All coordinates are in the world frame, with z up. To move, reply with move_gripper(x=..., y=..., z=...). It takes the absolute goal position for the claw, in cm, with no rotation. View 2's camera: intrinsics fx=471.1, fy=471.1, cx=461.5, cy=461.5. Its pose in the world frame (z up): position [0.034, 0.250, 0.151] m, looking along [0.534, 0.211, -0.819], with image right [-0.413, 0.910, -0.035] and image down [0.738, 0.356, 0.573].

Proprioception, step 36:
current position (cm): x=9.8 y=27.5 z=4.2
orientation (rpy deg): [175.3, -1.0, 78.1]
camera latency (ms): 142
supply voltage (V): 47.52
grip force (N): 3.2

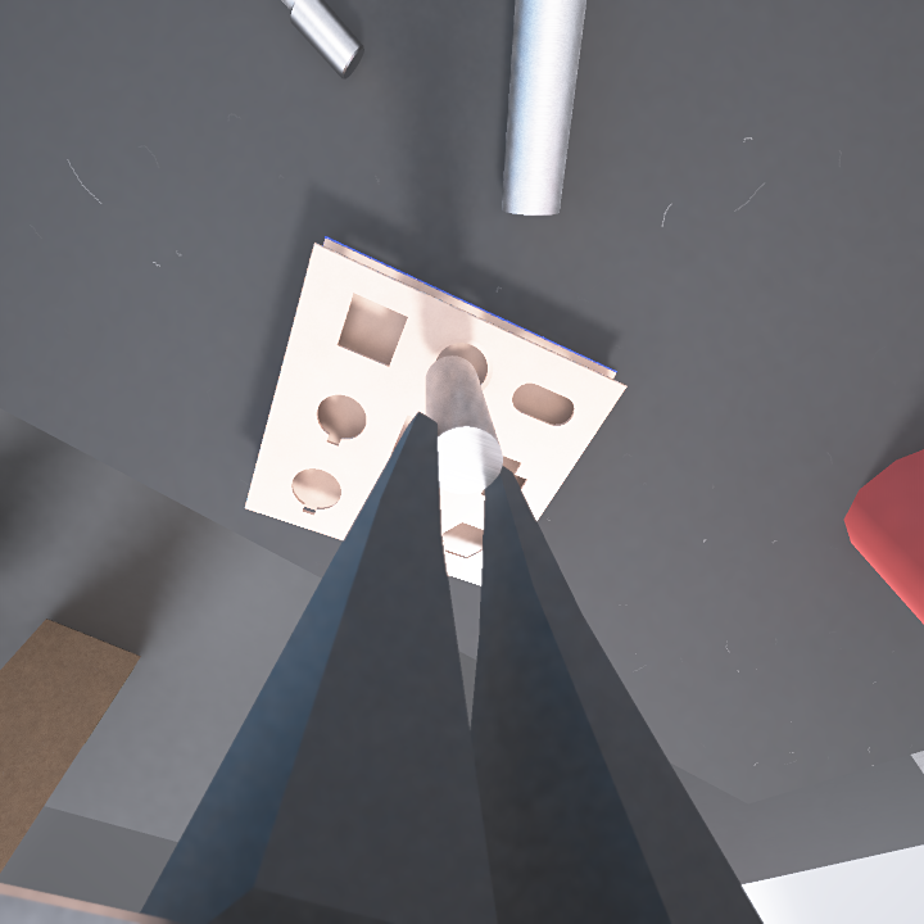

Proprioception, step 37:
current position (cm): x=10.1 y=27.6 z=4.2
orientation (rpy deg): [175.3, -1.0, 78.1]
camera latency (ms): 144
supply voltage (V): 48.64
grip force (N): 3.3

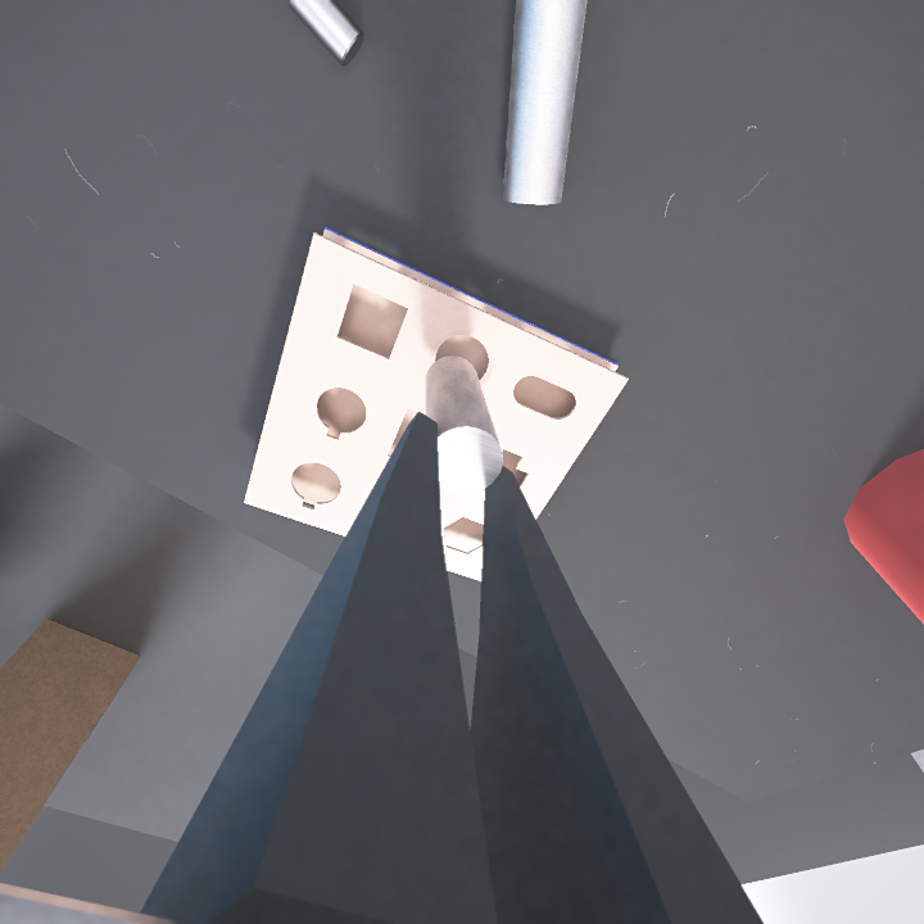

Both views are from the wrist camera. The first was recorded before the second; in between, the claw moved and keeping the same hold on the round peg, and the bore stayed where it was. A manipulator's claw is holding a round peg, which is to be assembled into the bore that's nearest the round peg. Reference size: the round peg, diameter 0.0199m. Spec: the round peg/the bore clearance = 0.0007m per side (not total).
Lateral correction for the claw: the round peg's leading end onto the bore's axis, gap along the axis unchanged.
move_gripper(x=9.6, y=27.8, z=4.2)

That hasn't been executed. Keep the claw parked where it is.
move_gripper(x=10.1, y=27.6, z=4.2)
